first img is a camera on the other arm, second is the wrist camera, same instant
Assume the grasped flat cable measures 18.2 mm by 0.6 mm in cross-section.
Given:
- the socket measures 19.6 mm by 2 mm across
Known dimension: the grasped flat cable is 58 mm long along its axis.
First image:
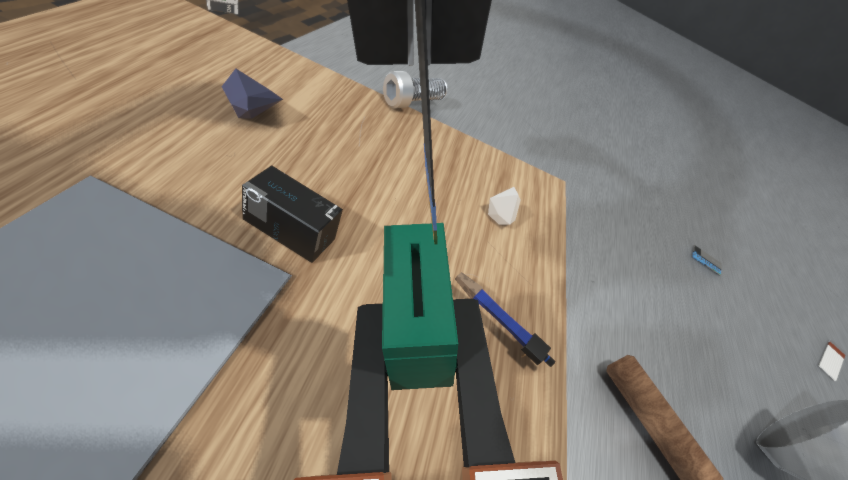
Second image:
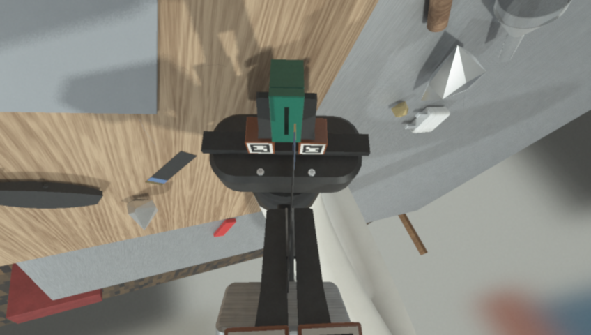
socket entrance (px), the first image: (416, 276)
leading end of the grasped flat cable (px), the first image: (431, 210)
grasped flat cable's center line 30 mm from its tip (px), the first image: (422, 64)
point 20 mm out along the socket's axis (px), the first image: (413, 212)
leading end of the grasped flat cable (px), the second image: (294, 137)
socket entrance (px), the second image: (286, 122)
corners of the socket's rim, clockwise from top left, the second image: (284, 107), (288, 107), (288, 135), (284, 135)
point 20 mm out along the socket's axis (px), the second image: (285, 158)
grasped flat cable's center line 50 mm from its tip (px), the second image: (288, 262)
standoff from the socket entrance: 13.5 mm
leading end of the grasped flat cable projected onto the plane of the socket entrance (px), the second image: (294, 112)
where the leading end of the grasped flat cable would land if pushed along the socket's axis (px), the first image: (431, 252)
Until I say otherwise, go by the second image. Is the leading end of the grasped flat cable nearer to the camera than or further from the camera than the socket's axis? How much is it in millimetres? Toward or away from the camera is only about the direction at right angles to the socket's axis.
nearer, 6.6 mm
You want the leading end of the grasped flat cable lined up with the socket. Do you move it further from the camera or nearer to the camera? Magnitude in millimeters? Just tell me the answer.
further, 6.6 mm
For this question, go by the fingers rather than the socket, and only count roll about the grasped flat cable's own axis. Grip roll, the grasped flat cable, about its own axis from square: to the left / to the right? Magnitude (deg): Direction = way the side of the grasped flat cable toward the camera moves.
0.0 degrees
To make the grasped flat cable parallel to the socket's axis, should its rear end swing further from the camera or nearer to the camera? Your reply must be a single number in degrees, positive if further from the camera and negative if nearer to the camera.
0.1
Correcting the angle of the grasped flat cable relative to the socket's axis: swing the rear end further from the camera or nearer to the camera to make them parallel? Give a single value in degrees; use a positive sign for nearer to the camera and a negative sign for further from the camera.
-0.1
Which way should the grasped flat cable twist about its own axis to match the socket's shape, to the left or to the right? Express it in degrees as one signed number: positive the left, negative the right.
-1.5
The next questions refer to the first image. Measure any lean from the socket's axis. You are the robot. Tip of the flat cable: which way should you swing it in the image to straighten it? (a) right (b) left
b
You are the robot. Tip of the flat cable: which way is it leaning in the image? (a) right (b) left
a
